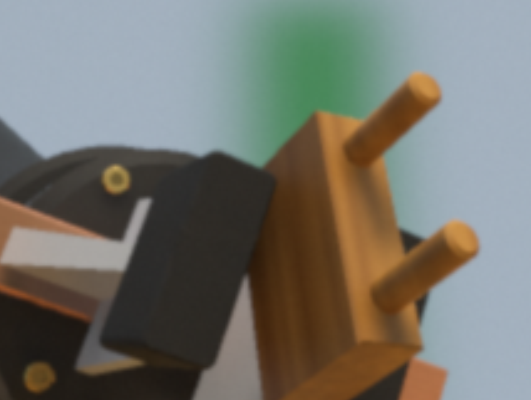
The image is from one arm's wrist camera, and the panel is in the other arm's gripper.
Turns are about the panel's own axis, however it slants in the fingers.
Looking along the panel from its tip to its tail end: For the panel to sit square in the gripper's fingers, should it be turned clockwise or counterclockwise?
clockwise
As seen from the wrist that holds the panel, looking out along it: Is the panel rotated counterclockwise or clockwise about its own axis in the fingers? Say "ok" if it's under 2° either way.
clockwise
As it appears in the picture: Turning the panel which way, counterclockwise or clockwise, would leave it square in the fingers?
clockwise
